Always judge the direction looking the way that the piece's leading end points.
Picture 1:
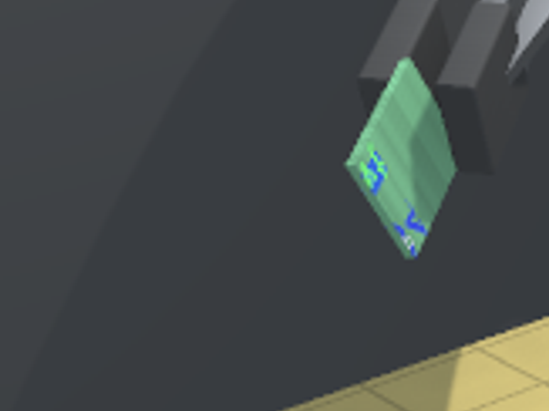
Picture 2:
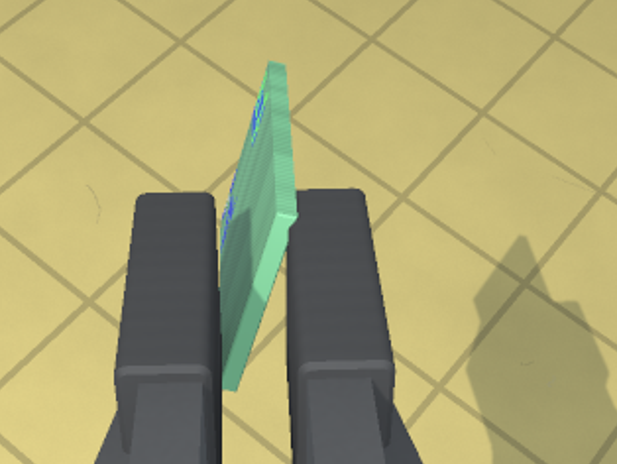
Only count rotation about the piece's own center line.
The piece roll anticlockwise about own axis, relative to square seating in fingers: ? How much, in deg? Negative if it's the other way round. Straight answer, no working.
-16
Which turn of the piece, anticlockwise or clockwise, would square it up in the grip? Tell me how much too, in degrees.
Anticlockwise, 16°
